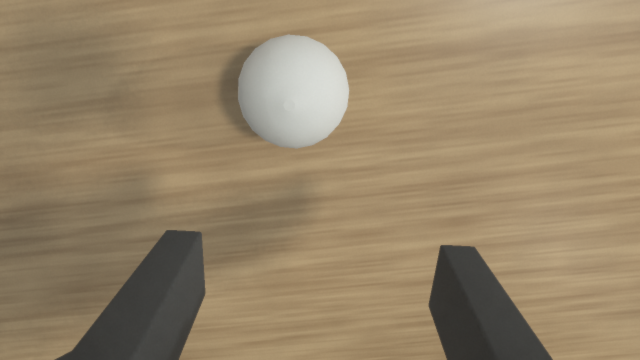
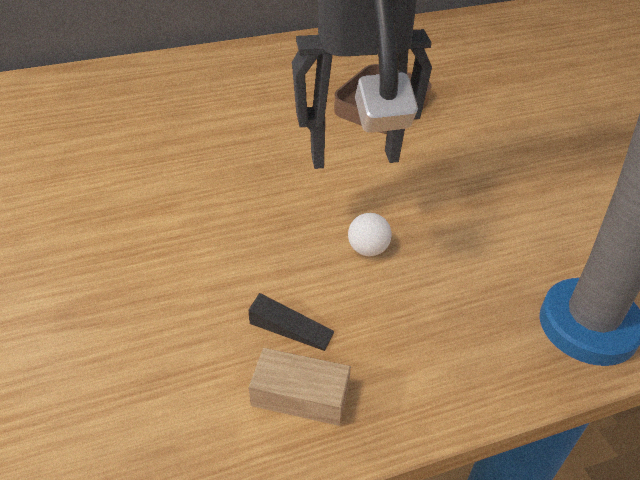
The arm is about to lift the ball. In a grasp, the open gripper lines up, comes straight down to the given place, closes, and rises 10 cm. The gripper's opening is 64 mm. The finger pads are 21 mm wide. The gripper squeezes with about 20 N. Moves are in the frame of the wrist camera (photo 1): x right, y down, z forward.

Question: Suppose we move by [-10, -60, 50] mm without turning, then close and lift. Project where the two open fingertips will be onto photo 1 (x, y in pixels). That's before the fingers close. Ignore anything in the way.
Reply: [213, 88] and [374, 97]

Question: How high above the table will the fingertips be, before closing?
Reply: 24 mm

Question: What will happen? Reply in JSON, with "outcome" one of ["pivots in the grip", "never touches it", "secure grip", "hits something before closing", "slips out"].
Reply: {"outcome": "secure grip"}

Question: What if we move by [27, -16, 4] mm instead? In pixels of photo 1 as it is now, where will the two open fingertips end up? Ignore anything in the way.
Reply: [302, 206] and [523, 218]

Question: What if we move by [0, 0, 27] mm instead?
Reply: [225, 248] and [412, 258]
